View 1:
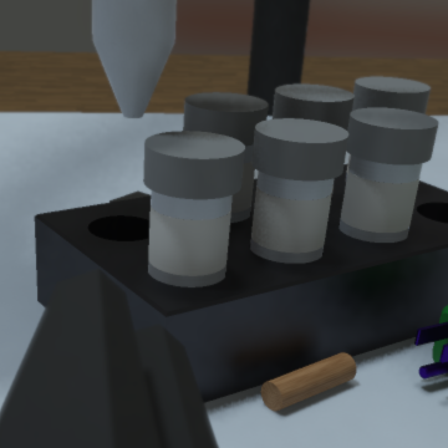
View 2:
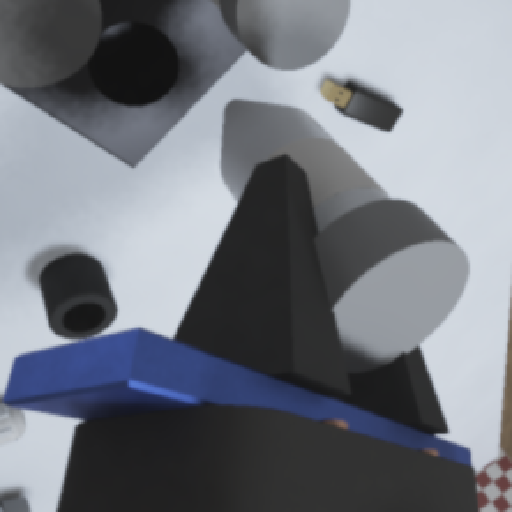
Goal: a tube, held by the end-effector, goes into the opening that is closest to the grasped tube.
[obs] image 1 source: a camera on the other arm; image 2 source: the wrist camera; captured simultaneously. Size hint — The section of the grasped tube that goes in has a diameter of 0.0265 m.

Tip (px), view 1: (133, 115)
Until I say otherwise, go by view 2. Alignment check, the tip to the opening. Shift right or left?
Left
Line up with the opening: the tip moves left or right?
Left
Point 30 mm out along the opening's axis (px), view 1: (125, 149)
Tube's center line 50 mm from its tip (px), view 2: (325, 220)
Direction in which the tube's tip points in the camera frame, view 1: [-0.03, 0.85, 0.52]
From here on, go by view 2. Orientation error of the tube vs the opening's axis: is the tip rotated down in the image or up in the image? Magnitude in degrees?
Up, 1°
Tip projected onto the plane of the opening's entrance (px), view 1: (129, 244)
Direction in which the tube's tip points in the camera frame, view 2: [-0.50, -0.61, 0.61]
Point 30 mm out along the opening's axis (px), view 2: (163, 110)
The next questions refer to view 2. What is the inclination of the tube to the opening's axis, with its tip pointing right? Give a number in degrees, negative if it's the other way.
-1
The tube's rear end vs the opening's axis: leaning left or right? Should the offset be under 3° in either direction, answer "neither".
neither
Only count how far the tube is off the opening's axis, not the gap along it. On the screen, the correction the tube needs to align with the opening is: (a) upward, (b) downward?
(b) downward
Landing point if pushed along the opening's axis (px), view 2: (182, 43)
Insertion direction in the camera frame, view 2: [-0.49, -0.61, 0.62]
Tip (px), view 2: (235, 110)
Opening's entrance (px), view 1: (123, 228)
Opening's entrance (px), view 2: (135, 66)
